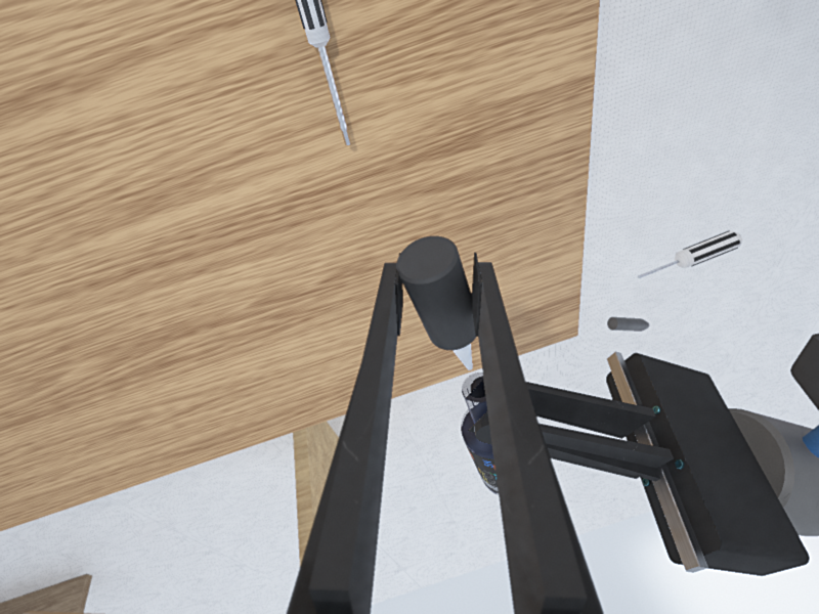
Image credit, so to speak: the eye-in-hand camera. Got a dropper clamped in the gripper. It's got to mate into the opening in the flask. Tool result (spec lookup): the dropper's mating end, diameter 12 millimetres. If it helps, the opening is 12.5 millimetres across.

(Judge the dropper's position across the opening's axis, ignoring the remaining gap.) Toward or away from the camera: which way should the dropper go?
Away from the camera

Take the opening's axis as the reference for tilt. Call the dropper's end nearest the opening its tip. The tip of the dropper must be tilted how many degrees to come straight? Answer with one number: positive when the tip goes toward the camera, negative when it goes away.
+5°

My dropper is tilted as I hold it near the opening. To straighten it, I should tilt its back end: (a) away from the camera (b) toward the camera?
a
